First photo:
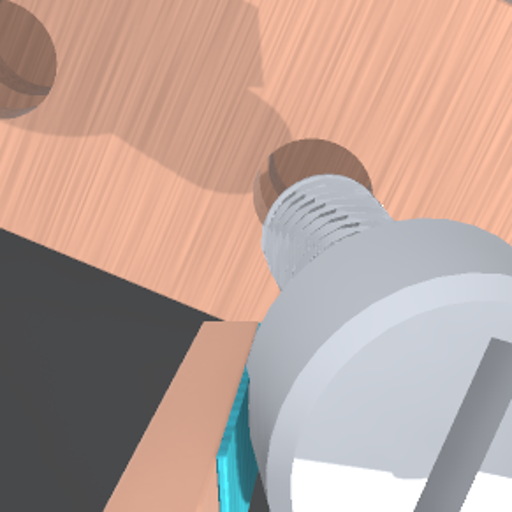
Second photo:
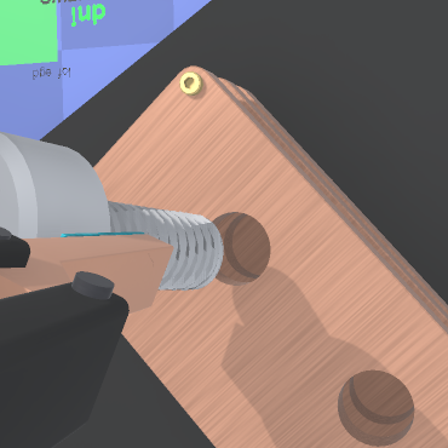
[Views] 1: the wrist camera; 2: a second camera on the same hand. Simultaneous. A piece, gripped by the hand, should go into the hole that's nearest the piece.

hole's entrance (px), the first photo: [313, 196]
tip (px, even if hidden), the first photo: [322, 231]
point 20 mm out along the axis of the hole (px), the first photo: [299, 238]
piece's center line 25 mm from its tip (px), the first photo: [362, 297]
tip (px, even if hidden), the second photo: [195, 252]
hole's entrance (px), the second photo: [235, 248]
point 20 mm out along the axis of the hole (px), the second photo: [207, 254]
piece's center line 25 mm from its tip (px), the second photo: [123, 246]
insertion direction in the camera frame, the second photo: [0.25, -0.05, 0.97]
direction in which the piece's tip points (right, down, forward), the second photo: [0.51, 0.08, 0.86]
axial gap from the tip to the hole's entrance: 19.5 mm
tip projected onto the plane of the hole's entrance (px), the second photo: [223, 247]
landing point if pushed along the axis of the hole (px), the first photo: [333, 191]
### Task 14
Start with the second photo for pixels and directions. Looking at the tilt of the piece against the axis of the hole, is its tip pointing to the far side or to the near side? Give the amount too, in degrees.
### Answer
15° to the near side
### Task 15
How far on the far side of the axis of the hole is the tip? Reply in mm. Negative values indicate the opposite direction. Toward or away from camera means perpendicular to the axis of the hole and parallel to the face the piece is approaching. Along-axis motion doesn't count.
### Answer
3.6
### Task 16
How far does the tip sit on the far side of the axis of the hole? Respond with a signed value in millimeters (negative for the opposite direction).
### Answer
3.6
